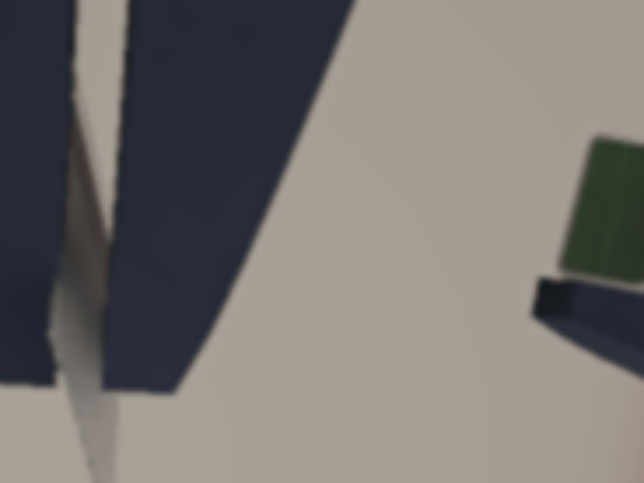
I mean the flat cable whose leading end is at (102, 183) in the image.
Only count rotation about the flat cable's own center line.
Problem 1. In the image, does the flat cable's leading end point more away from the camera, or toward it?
away
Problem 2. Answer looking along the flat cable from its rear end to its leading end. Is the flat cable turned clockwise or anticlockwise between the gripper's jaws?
anticlockwise
